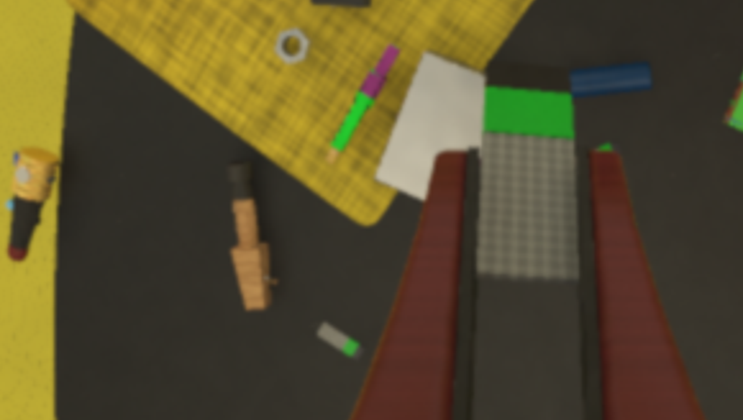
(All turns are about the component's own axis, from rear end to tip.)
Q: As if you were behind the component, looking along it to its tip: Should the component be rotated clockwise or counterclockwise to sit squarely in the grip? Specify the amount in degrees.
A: counterclockwise, 6.7°
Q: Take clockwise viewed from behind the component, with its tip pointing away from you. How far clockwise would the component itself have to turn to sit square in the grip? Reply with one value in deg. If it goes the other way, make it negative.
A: -6.7
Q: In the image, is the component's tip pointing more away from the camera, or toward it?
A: away
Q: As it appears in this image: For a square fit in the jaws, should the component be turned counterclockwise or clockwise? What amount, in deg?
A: counterclockwise, 6.7°
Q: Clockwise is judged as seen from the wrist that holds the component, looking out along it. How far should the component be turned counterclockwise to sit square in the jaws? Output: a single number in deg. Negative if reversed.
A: 6.7
